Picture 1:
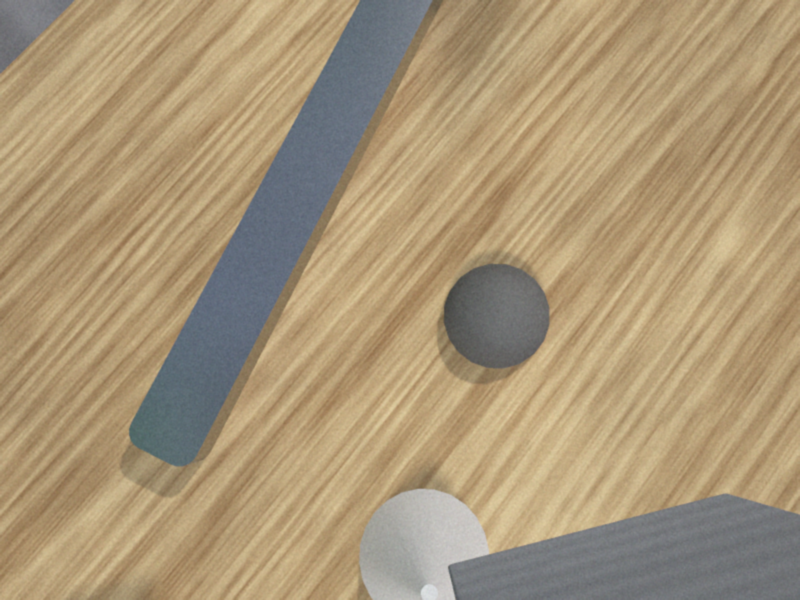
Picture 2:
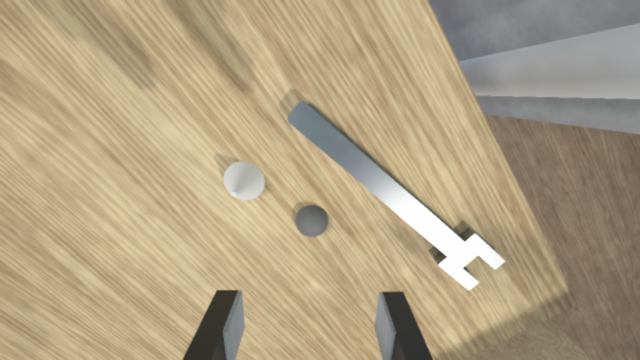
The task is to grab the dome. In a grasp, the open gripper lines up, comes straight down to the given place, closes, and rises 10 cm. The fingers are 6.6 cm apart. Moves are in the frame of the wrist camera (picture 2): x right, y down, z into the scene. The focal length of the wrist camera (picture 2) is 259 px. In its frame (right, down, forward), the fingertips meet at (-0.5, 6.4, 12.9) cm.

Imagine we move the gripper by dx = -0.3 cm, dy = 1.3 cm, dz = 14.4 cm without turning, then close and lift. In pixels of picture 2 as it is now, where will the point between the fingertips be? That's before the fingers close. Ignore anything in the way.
(312, 253)

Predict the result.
The fingers miss it, and close on air.

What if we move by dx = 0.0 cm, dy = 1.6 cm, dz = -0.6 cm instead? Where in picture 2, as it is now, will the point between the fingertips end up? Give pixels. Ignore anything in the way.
(310, 349)

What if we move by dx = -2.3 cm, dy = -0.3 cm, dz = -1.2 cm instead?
(259, 314)

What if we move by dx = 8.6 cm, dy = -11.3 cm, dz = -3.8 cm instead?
(553, 41)

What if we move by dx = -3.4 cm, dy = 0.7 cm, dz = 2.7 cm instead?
(254, 297)

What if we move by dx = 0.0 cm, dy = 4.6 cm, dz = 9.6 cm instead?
(314, 307)

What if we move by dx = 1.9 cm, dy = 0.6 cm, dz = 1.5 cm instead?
(346, 307)

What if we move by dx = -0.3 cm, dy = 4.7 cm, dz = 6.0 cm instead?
(309, 332)
